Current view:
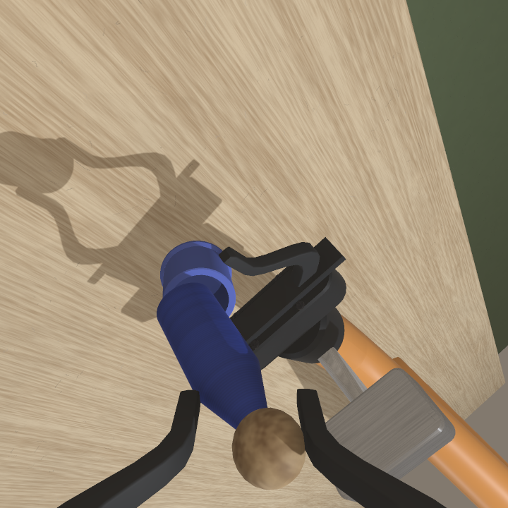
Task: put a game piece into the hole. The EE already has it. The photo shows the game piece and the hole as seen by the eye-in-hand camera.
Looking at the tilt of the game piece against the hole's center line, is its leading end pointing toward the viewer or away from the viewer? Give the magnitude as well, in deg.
toward, 14°
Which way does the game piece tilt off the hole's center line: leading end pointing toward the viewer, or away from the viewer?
toward
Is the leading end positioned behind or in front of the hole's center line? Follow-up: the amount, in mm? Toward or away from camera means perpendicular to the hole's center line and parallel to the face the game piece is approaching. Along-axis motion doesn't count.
in front, 1 mm
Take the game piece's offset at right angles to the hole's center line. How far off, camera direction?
1 mm too close to the camera.
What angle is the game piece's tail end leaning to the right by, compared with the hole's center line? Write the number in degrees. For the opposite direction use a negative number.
+19
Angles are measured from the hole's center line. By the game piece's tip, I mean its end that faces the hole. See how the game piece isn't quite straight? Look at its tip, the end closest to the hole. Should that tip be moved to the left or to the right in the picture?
Right
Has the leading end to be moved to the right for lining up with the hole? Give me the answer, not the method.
yes
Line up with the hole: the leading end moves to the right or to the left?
right
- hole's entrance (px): (199, 301)
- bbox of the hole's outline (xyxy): [170, 275, 228, 326]
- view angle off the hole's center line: 30°
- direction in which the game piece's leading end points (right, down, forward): [-0.48, -0.53, 0.70]
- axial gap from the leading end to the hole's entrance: 4 mm
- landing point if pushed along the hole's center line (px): (184, 300)
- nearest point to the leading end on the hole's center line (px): (200, 307)
